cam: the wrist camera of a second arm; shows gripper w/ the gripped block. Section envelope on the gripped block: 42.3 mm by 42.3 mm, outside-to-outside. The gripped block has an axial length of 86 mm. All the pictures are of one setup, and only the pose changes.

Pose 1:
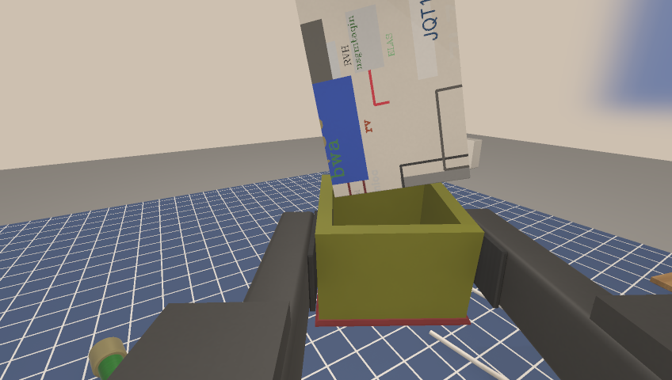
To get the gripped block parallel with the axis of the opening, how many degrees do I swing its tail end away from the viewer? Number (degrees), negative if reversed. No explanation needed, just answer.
-8

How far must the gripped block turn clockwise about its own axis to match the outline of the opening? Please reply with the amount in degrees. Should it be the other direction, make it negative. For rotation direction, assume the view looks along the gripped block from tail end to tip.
-8

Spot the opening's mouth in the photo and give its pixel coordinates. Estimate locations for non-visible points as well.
(386, 197)

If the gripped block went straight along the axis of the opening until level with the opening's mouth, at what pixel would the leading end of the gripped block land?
(395, 197)

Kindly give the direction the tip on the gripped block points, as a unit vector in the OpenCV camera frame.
[0.19, 0.95, 0.23]

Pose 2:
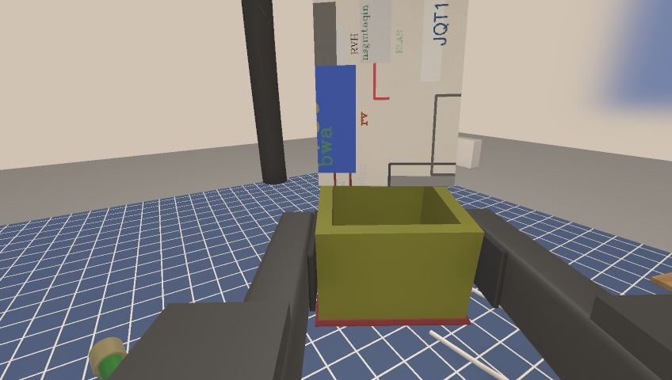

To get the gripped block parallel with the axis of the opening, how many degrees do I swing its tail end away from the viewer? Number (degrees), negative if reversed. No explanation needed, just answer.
-10

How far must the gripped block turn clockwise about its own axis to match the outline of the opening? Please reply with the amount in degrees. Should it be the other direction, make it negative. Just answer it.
-6

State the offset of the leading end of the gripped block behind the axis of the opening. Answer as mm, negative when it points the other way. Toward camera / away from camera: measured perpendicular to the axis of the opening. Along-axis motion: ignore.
-0.4

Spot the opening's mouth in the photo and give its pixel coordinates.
(386, 197)

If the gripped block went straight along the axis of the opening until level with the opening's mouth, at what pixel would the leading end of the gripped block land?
(380, 197)

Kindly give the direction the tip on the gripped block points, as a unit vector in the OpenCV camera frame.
[0.02, 0.97, 0.23]

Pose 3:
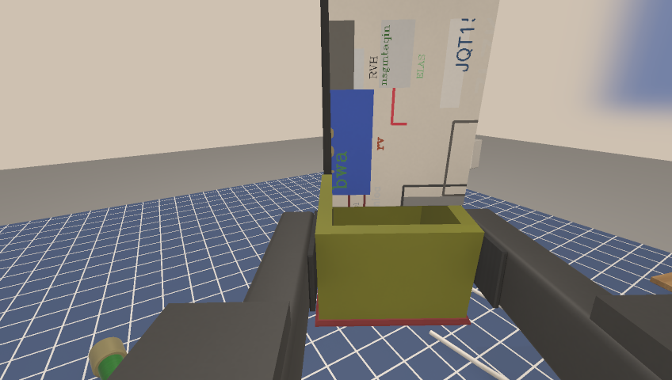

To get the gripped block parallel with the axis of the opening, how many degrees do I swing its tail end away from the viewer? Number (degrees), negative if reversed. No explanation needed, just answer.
0

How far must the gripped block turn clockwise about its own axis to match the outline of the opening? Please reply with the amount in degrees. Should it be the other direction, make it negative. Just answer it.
0

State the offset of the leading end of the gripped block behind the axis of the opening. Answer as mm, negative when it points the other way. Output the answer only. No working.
0.0

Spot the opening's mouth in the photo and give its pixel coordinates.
(386, 197)

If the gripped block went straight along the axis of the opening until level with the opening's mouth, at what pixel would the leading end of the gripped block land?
(386, 197)

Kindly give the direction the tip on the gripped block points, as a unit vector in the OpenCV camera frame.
[0.01, 0.92, 0.40]

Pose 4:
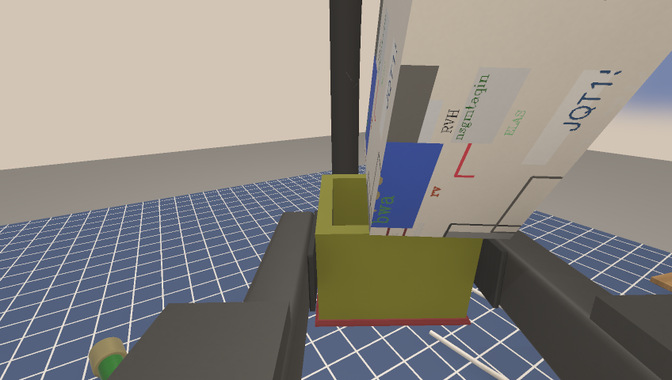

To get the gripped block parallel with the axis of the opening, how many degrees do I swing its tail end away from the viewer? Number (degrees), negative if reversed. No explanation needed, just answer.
+24

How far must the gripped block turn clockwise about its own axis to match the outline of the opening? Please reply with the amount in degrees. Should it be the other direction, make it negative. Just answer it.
-2

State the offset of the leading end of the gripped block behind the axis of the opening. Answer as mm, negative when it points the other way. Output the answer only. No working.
-8.4

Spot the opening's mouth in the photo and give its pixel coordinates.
(386, 197)

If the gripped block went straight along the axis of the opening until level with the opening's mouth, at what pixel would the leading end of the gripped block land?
(424, 210)

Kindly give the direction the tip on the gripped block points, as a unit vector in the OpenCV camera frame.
[-0.02, 0.66, 0.75]
